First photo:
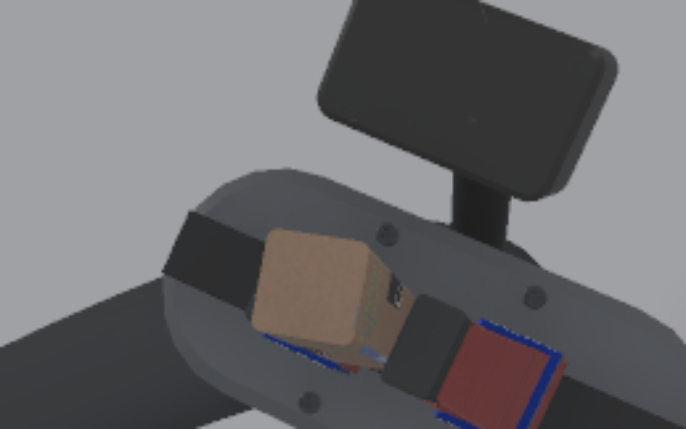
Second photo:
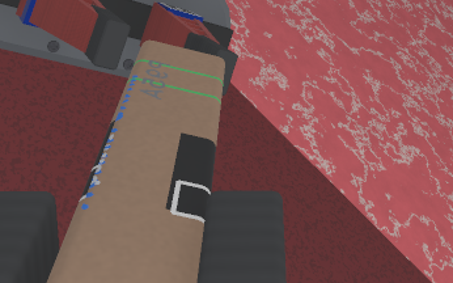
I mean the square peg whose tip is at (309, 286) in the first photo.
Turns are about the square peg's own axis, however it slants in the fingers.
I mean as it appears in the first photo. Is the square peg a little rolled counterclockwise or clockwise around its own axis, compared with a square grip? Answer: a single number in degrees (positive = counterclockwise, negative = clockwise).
15
